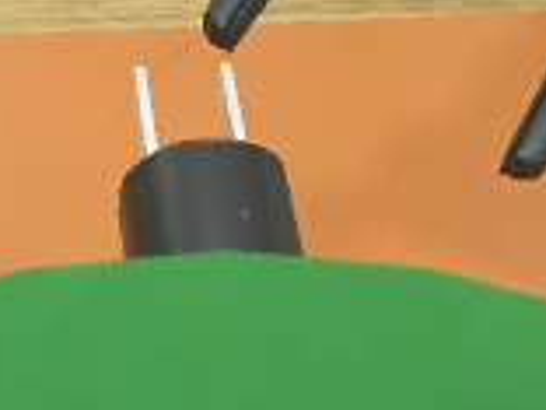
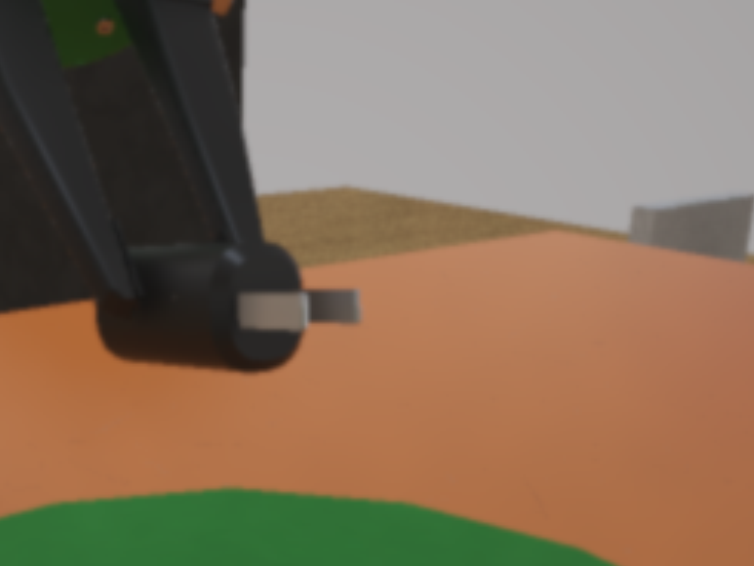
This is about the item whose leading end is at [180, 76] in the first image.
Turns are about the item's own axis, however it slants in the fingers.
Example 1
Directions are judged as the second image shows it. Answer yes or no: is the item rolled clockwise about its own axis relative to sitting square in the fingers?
No
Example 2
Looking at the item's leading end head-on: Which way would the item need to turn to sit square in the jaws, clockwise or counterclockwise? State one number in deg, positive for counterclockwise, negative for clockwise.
-7
